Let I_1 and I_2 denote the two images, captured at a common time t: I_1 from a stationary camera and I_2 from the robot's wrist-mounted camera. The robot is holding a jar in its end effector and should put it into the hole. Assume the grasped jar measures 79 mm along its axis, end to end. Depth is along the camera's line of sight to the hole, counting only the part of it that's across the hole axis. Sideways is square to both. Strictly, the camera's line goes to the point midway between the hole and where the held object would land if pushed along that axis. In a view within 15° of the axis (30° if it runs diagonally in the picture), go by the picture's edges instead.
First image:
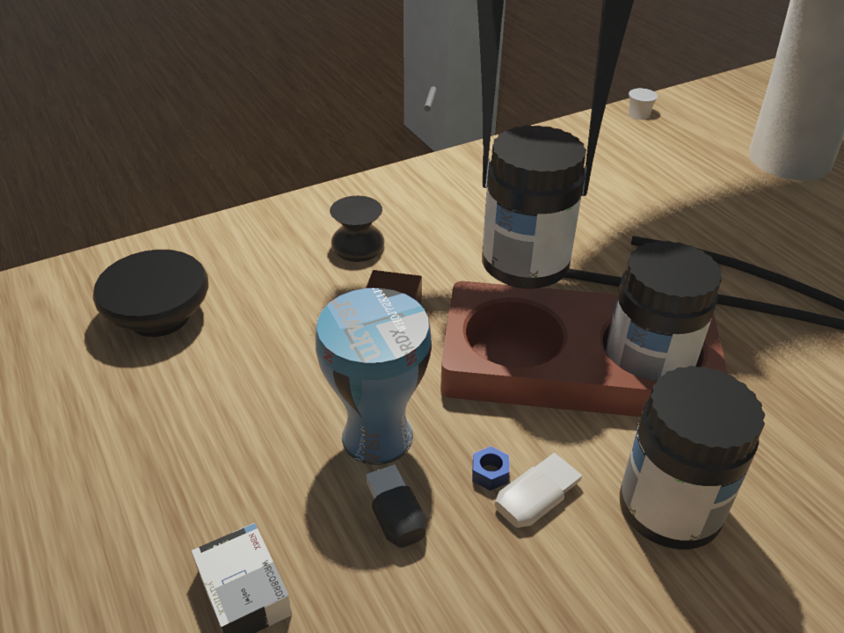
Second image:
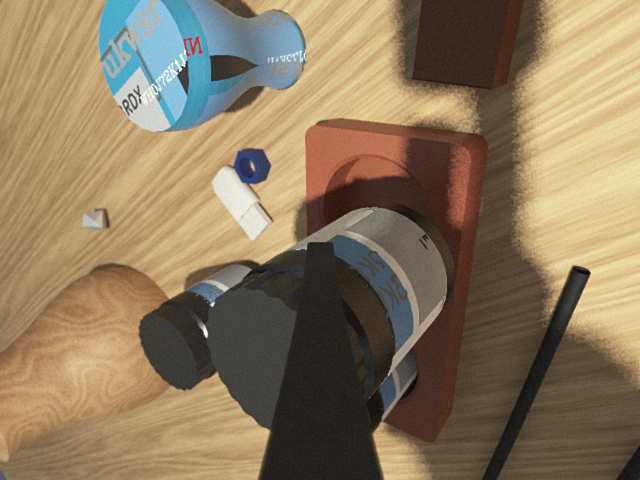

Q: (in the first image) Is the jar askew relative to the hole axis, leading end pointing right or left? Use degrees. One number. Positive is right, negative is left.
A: 0

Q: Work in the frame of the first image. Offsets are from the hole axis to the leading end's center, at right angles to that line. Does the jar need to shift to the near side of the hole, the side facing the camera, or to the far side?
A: near

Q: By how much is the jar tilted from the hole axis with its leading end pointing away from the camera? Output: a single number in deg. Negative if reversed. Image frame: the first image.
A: 0
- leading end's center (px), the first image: (525, 263)
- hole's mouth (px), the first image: (514, 330)
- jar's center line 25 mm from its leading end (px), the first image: (529, 229)
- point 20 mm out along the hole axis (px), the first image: (517, 305)
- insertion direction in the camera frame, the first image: [-0.01, 0.75, 0.66]
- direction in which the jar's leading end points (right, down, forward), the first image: [-0.01, 0.75, 0.66]
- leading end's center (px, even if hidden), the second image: (392, 262)
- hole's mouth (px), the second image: (372, 219)
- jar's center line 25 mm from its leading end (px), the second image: (362, 288)
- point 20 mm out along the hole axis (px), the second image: (350, 233)
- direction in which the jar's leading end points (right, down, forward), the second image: [0.56, -0.35, 0.75]
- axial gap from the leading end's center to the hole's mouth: 31 mm
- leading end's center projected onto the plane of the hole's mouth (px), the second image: (424, 236)
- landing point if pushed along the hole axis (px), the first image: (520, 302)

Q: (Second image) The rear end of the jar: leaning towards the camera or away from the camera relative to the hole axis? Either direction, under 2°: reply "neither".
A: neither
